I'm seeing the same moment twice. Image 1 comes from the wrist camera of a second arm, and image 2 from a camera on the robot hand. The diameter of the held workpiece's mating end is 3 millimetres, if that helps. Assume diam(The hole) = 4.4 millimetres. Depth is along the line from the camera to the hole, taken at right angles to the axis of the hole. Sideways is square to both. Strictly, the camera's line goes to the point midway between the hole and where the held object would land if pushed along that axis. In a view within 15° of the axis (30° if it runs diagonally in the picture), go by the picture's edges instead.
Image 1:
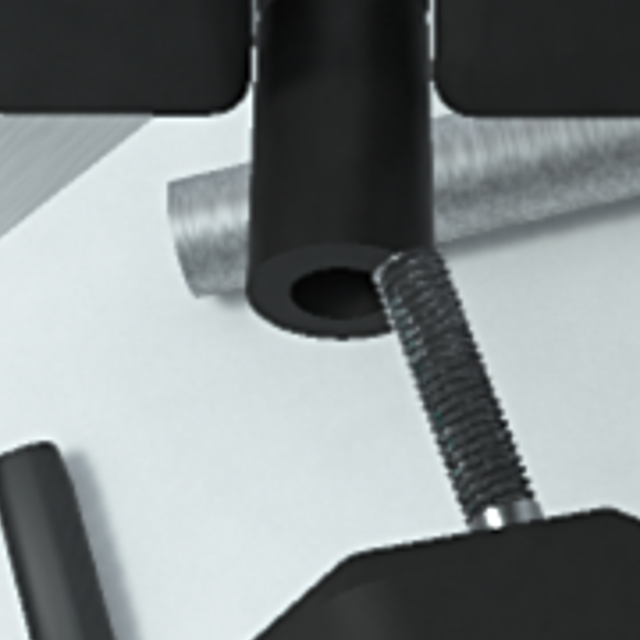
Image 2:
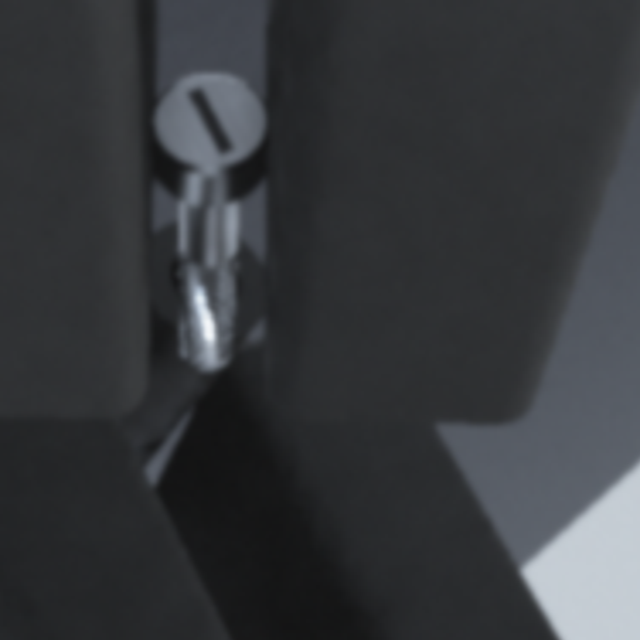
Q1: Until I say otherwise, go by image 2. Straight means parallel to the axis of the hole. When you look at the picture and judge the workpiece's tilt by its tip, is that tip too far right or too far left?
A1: The tip is too far right.
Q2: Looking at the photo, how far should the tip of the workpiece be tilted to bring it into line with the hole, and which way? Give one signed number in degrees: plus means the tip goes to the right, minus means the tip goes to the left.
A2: -17.1°
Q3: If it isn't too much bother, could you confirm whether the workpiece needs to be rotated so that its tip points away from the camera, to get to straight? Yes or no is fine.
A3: No
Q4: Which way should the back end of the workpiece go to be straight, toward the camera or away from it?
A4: Away from the camera, by 11.1°.
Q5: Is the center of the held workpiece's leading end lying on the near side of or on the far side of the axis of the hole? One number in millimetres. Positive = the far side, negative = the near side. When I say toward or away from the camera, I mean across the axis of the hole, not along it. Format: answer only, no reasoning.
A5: -5
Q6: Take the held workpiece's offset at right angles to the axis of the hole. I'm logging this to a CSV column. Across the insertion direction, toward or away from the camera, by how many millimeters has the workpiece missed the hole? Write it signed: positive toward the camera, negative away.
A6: 5
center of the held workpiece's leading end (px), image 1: (407, 263)
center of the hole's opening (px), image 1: (340, 293)
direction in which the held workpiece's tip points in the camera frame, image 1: [-0.30, -0.86, 0.41]
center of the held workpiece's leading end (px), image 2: (206, 348)
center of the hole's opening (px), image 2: (205, 279)
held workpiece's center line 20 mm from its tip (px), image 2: (210, 136)
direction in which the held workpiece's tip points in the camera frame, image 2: [0.01, 0.43, 0.90]
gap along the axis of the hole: 1 mm
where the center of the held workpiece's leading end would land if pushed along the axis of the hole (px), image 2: (197, 360)
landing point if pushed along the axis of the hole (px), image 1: (407, 232)
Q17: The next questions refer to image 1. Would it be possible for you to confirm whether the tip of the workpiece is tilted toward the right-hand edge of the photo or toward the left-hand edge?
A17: It is tilted toward the left-hand edge.
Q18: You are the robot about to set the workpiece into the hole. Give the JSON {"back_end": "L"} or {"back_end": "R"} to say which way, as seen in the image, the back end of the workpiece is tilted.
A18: {"back_end": "R"}
